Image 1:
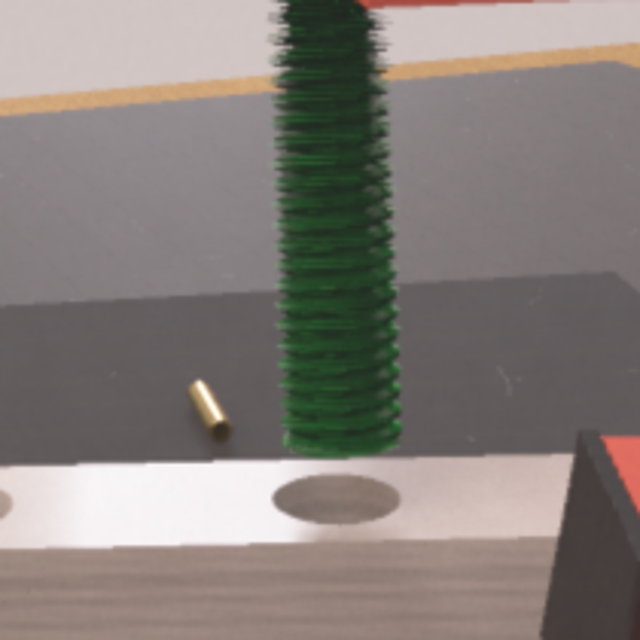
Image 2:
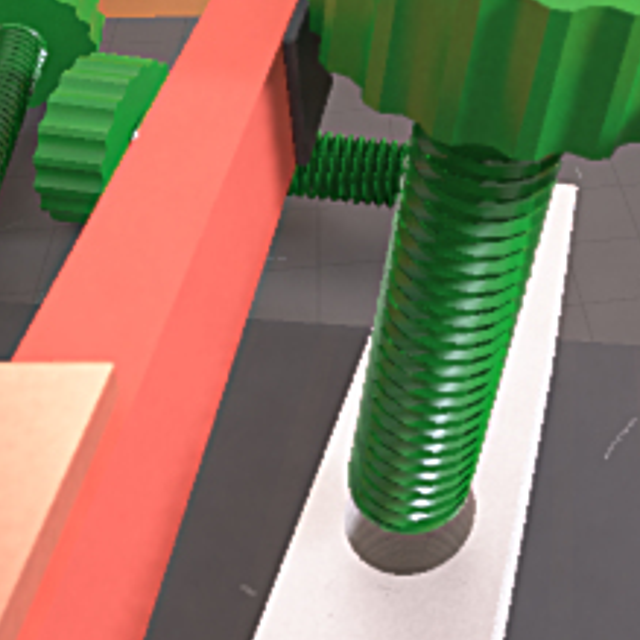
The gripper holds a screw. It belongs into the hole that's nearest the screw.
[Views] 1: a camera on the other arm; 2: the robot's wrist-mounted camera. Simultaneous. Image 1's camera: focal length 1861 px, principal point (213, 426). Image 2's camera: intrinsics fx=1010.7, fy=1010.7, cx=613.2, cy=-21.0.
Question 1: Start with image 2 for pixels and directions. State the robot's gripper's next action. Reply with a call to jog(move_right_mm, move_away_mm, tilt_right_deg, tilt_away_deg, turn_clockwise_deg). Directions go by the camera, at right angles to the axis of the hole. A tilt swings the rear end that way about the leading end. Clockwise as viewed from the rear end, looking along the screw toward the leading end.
jog(0.4, 0.8, -7, 0, 0)
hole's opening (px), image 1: (336, 498)
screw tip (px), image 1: (342, 443)
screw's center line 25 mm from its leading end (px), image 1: (337, 291)
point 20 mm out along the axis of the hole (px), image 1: (336, 383)
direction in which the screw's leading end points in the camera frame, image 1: [0.05, 0.97, 0.25]
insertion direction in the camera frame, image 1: [0.02, 0.93, 0.36]
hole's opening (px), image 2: (410, 510)
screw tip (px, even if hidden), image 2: (409, 478)
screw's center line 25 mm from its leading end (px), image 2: (434, 370)
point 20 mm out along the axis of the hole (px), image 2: (414, 430)
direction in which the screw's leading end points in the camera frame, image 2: [-0.24, 0.86, 0.46]
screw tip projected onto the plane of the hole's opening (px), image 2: (408, 515)
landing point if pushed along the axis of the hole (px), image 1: (341, 498)
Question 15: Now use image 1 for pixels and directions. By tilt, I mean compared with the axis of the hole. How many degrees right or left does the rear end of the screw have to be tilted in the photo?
2° right.
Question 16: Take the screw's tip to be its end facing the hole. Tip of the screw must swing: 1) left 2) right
1
